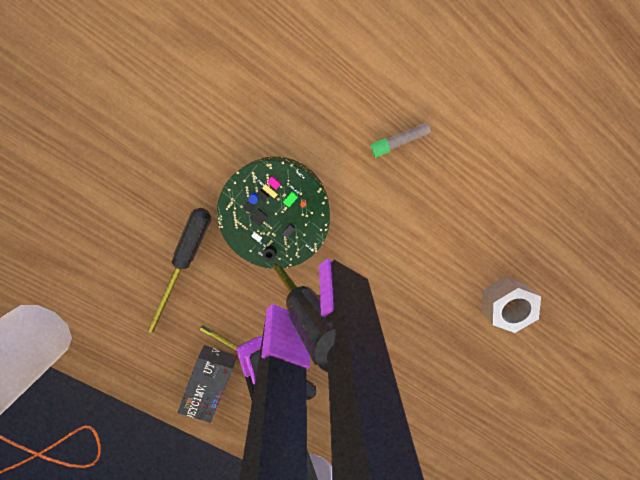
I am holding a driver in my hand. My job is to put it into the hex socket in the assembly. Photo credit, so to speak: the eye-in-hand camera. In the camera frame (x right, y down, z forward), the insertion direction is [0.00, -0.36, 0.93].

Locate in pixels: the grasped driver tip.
[276, 266]

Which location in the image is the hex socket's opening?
[269, 255]

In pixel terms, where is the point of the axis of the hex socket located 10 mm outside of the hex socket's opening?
[267, 260]

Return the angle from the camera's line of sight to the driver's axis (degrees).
15°

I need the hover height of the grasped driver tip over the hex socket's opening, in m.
0.024 m

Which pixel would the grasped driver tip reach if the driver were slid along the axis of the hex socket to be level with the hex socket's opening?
[280, 251]

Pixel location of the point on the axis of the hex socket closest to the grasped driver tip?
[263, 269]

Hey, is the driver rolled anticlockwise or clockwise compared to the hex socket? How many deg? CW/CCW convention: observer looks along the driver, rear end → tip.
Unclear from this view: probably between 14° clockwise and 24° anticlockwise. I'd look again from closer, or from another side.

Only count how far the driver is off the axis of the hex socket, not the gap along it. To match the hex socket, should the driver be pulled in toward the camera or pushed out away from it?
Pushed out

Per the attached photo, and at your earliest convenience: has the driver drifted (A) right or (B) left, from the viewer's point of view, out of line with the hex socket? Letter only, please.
A

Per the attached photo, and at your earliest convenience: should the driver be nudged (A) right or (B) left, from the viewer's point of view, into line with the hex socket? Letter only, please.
B

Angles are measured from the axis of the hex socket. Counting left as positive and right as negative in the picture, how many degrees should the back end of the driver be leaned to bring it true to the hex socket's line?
11°

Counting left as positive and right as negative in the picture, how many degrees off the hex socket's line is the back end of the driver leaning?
-11°

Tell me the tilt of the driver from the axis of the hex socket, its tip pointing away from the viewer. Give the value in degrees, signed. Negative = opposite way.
17

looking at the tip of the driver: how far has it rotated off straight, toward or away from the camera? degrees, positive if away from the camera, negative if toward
+17°
